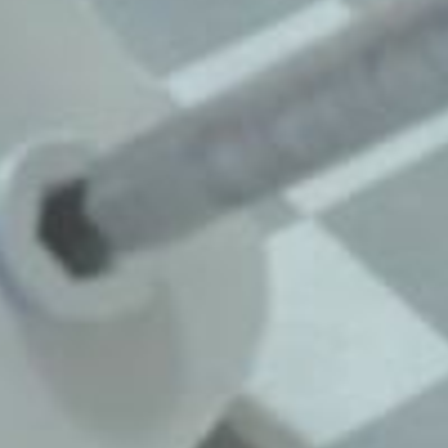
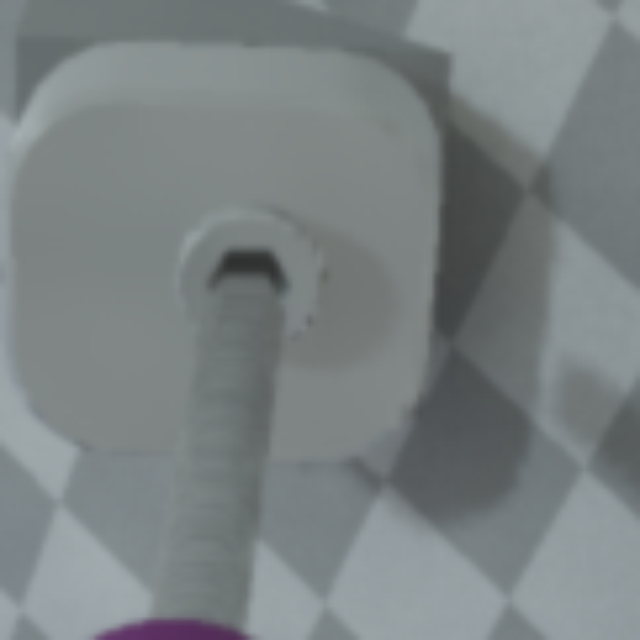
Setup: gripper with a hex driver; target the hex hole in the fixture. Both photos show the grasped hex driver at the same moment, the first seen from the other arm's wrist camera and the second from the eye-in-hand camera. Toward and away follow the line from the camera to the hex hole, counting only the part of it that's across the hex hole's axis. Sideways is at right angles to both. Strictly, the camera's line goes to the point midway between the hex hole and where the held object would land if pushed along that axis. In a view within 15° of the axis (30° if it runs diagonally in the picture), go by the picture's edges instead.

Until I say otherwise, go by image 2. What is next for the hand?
It's lined up and straight, so slide it straight in.
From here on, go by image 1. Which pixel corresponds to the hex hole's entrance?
(81, 228)
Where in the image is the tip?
(123, 206)
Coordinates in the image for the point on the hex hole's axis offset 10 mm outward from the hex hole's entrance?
(181, 176)
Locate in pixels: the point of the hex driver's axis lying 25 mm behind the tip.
(399, 64)
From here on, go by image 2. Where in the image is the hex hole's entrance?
(248, 285)
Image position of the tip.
(245, 307)
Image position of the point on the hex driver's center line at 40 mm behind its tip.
(209, 541)
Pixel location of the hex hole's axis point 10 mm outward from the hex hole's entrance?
(240, 336)
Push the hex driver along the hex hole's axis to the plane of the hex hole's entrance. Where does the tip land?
(248, 286)
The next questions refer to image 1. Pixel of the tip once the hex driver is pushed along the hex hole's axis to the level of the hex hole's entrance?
(81, 228)
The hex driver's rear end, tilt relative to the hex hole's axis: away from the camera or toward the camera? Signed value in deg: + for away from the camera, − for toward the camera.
0
